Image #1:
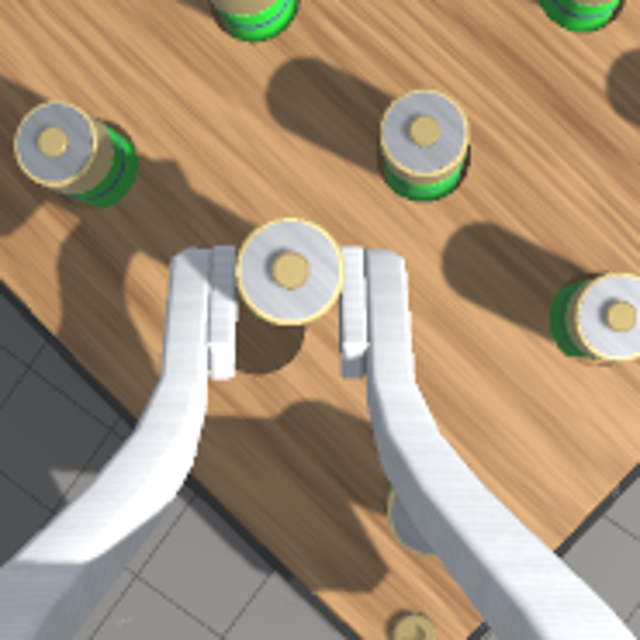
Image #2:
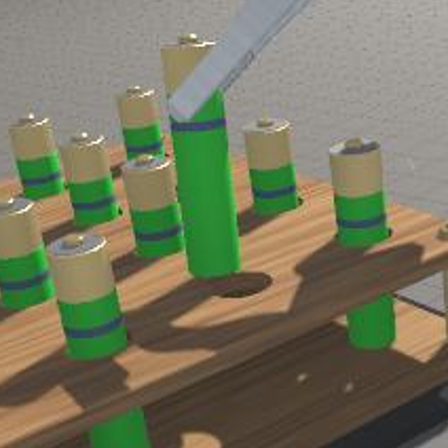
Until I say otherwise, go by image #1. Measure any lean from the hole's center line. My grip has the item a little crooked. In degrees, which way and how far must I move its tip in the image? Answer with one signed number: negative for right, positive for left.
-7°
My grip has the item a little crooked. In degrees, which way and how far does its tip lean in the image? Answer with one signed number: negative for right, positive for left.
7°
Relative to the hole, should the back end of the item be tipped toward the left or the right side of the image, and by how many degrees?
Toward the left side, 7 degrees
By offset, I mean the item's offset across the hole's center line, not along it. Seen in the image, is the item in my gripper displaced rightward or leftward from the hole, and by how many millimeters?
Rightward, 3.2 mm
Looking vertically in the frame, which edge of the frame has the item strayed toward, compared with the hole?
The top edge
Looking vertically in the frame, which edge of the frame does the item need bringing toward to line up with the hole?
The bottom edge
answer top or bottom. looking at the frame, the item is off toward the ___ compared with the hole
top
